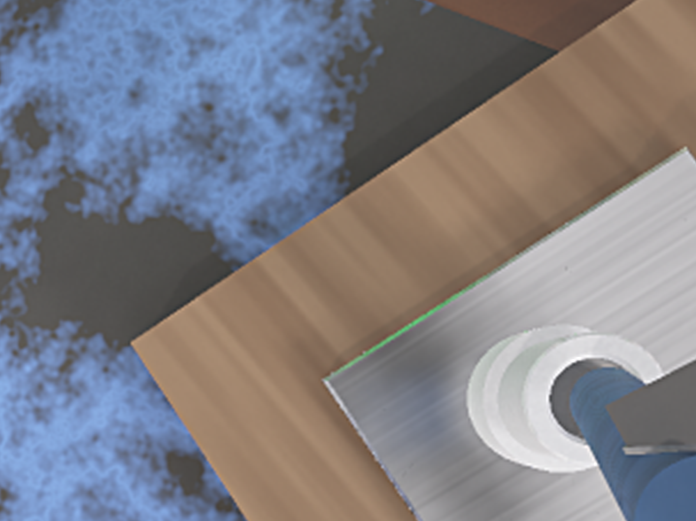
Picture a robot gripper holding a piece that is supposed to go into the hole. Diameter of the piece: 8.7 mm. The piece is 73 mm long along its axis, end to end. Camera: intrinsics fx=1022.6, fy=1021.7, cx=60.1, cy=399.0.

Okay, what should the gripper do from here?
Tilt the piece's tail end 6° toward the top of the picture and 11° away from the viewer, pivoting on its tip. Then slide it straight in.
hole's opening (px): (595, 399)
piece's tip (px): (608, 401)
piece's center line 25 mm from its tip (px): (629, 426)
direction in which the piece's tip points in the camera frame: [0.40, -0.10, 0.91]
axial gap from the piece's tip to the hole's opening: 4.8 mm
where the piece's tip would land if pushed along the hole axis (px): (596, 401)
